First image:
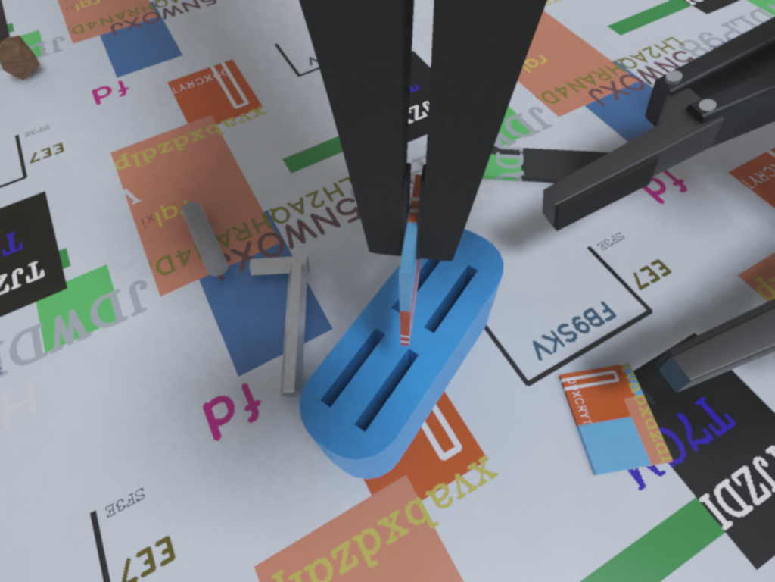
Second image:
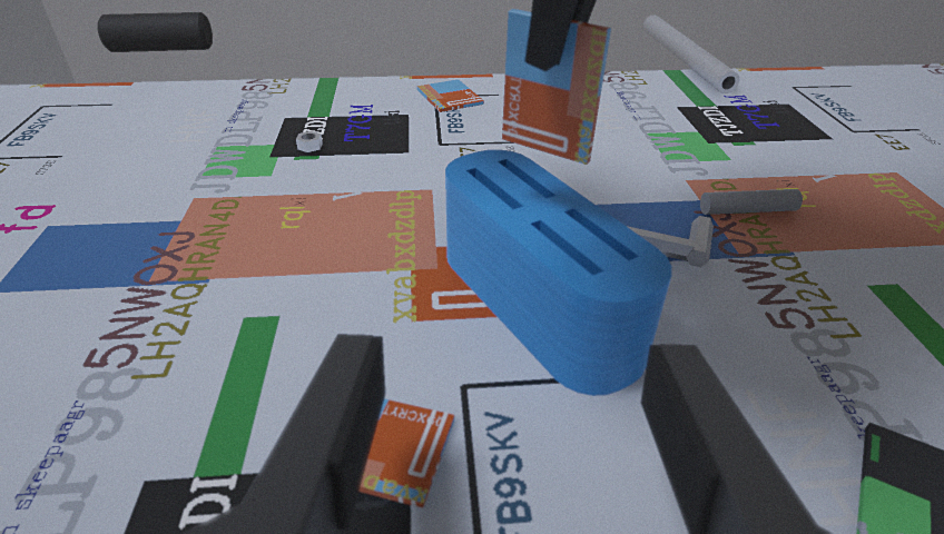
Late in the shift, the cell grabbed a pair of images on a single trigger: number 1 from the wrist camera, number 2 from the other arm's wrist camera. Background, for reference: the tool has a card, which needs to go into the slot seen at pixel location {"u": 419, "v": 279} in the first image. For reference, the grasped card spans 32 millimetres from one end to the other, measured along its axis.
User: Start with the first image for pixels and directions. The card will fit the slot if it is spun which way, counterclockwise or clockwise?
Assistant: clockwise

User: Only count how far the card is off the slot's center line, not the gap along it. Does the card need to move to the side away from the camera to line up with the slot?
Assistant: Yes

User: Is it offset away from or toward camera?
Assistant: Toward

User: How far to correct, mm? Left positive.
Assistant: -2.1 mm

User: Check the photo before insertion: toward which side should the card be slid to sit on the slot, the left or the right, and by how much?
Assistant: The right, 2.1 mm
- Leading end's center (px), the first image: (411, 301)
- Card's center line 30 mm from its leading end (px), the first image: (412, 226)
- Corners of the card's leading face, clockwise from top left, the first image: (412, 262), (420, 262), (409, 346), (400, 345)
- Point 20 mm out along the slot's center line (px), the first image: (420, 240)
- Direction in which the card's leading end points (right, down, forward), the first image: [0.03, 0.51, 0.86]
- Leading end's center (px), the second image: (544, 150)
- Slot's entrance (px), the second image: (599, 232)
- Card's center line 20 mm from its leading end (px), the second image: (552, 72)
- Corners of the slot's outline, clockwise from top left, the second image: (563, 211), (573, 208), (639, 256), (628, 260)
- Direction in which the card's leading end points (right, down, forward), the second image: [-0.02, 0.78, 0.63]
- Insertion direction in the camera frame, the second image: [-0.01, 0.79, 0.62]
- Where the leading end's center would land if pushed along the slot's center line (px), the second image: (538, 211)
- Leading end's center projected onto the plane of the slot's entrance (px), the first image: (410, 333)

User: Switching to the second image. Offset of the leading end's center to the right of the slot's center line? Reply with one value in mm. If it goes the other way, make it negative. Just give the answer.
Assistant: -16.5

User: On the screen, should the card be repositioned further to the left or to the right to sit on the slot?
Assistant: It should be repositioned further to the right.

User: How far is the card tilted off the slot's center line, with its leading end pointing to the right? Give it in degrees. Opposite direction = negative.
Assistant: 0
